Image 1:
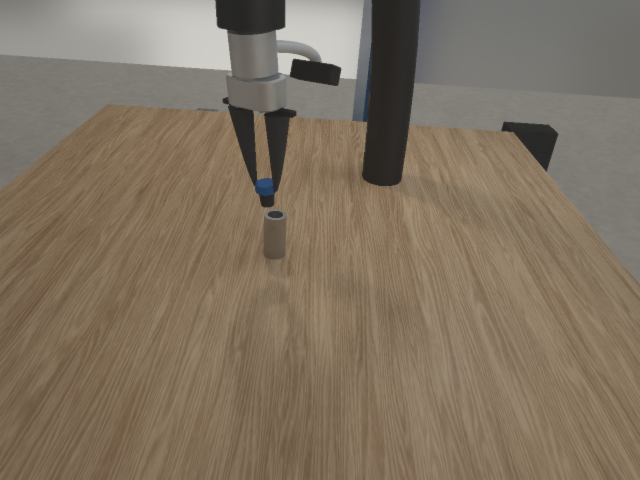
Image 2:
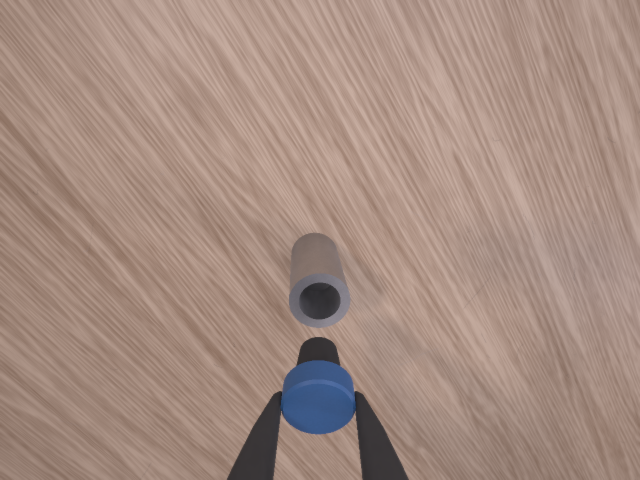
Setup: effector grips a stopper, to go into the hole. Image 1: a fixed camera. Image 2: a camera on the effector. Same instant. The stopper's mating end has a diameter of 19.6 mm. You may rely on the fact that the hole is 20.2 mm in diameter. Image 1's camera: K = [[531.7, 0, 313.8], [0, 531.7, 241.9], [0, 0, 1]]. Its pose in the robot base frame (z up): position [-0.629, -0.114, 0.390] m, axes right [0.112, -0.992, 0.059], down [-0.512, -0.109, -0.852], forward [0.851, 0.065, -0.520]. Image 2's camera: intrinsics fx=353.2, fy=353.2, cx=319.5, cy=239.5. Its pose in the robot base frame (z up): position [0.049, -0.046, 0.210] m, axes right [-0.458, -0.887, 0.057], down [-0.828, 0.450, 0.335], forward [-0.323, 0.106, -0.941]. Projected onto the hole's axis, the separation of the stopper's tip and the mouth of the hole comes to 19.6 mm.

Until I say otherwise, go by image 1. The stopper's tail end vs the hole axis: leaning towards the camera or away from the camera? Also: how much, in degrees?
towards, 1°
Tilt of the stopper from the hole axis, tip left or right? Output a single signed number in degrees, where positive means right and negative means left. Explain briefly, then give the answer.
Tip at (267, 204)
30 mm back along its center line: (265, 183)
If it were straight, that would be at (268, 182)
The difference has a component of 2.2 px left
At about 0.82 px/mm, that's 2.2 / 0.82 = 2.7 mm
Its tail end leans asin(2.7 / 30) = 5° that way, so its tip points right
=> 5
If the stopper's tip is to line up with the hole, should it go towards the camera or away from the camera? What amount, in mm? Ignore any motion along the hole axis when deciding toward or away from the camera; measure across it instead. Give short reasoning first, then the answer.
Image 1: tip at (267, 204), hole at (275, 214)
Image 2: tip at (318, 351), hole at (319, 301)
Let g be the gap along the axis, d the offset away from image 1's camera, and s the offset to the right in image 1
s ≈ -9.9 mm
In image 1 it looks 12.2 mm out along the axis: 0.88 g + 0.48 d = 12.2
In image 2 it looks 21.8 mm out along the axis: 0.49 g - 0.74 d - 0.45 s = 21.8
Solving: g = 19.6 mm, d = -10.5 mm
=> away, 10.5 mm
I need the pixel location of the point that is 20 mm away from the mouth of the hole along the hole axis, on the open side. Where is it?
(275, 200)
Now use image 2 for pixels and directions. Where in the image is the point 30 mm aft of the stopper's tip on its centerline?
(318, 408)
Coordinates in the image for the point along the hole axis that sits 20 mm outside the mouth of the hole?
(322, 324)
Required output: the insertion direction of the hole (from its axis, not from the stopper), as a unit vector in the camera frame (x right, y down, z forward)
[-0.06, -0.33, 0.94]
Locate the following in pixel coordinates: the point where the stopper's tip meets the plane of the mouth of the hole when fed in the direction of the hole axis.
(316, 326)
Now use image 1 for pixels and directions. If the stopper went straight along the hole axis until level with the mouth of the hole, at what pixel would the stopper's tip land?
(267, 218)
